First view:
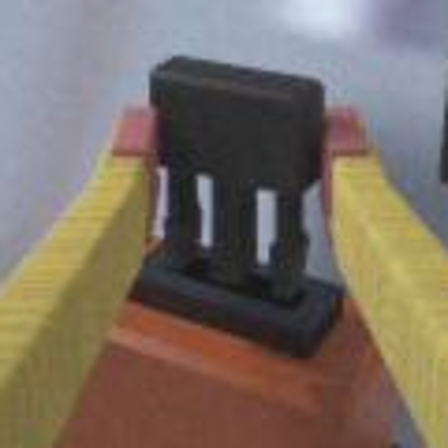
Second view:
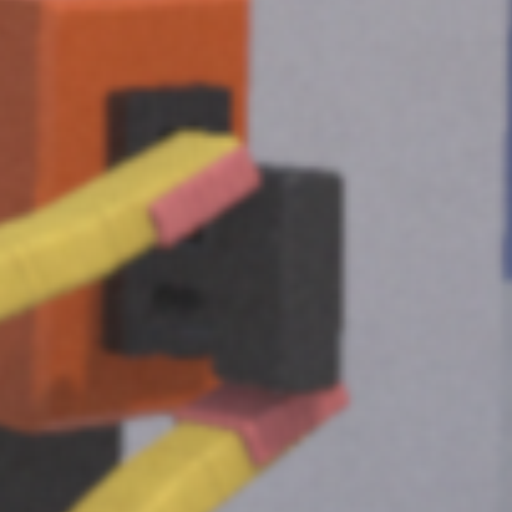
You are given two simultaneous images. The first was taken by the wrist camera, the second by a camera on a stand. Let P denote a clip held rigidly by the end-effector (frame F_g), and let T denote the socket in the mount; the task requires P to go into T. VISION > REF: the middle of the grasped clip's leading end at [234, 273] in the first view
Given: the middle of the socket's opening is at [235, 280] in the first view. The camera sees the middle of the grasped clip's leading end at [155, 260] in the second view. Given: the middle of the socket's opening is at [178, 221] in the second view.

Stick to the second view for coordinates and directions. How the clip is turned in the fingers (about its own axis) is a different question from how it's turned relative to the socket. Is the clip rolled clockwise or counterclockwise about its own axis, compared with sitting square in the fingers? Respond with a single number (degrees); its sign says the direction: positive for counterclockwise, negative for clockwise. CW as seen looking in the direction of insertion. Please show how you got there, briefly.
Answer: Across its leading end, its midline runs from [154, 343] to [157, 176]
Square in the fingers, that would run from [185, 333] to [125, 186]
So it's rolled about 28° clockwise
Answer: -28
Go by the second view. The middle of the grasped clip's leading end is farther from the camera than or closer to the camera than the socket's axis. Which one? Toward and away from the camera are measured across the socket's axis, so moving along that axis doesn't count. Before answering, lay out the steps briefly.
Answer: The second view: leading end at [155, 260], socket at [178, 221]
The first view: leading end at [234, 273], socket at [235, 280]
Let g be the gap along the axis, d the offset away from the second view's camera, and s the offset downward in the second view
s ≈ 6.3 mm
In the second view it looks -2.2 mm out along the axis: 0.66 g + 0.75 d - 0.01 s = -2.2
In the first view it looks 1.1 mm out along the axis: 0.89 g + 0.38 d - 0.27 s = 1.1
Solving: g = 7.0 mm, d = -9.0 mm
Answer: closer
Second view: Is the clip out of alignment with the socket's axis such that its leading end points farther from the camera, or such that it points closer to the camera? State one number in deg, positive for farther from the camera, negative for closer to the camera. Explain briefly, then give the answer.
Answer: If it were straight, the clip would be seen about 41° from end-on
It's seen about 35° from end-on
Its back end leans 41 - 35 = 6° closer to the camera, so its leading end points farther from the camera
Answer: 6
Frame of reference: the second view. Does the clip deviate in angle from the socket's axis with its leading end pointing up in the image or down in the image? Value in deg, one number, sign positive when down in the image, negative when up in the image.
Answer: 3
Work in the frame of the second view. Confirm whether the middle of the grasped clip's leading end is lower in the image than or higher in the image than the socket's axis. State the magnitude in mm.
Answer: lower, 6.3 mm
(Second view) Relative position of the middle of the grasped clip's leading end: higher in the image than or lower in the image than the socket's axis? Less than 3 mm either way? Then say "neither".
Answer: lower
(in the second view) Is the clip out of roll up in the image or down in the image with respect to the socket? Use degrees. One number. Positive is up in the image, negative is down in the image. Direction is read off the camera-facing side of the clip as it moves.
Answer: 3
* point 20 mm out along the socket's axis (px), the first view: [244, 185]
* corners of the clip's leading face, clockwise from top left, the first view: [166, 267], [188, 248], [304, 279], [286, 301]
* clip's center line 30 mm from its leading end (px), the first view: [234, 122]
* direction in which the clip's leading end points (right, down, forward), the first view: [0.00, 0.97, 0.25]
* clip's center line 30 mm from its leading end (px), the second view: [278, 277]
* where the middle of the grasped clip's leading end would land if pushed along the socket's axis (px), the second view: [124, 253]
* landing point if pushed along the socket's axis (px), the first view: [231, 308]
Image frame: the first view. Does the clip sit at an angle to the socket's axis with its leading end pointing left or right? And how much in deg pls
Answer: right, 5°
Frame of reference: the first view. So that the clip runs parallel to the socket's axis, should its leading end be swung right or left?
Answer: left
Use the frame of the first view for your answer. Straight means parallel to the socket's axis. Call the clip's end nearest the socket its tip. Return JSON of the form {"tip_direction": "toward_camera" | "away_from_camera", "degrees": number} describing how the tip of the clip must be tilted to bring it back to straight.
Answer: {"tip_direction": "toward_camera", "degrees": 3}
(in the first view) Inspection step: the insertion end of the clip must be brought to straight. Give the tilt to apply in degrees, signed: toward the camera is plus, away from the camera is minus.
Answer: 3°
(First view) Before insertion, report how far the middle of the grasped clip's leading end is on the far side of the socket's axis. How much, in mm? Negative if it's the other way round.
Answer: -11.1
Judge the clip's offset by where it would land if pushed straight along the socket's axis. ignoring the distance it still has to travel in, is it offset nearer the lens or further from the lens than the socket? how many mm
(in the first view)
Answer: nearer the lens, 11.1 mm
